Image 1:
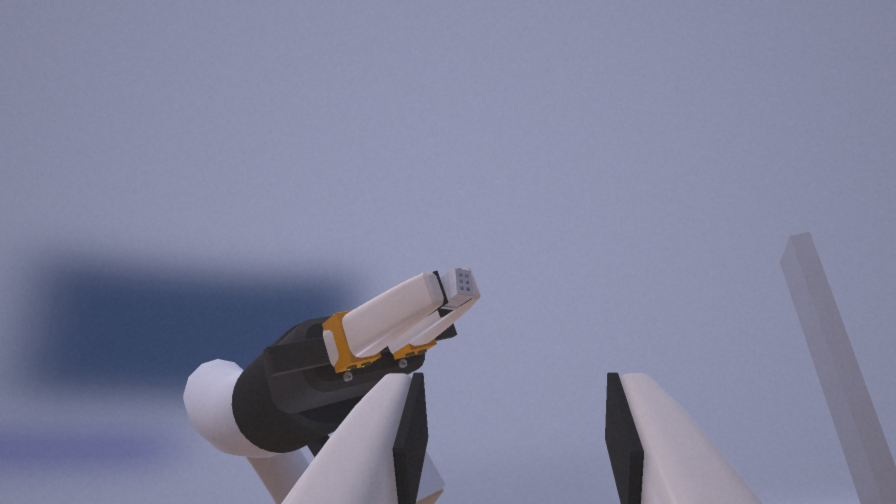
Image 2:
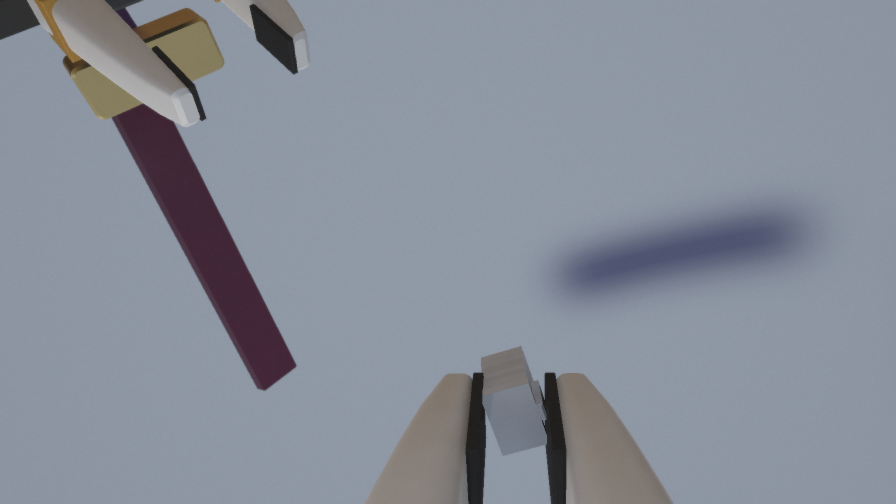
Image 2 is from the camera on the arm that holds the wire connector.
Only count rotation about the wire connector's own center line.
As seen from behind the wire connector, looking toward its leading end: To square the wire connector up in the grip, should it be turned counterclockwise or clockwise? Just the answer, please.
Clockwise
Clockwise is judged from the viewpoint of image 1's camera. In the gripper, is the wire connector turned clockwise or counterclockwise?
Clockwise
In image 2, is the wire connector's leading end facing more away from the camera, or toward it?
Away
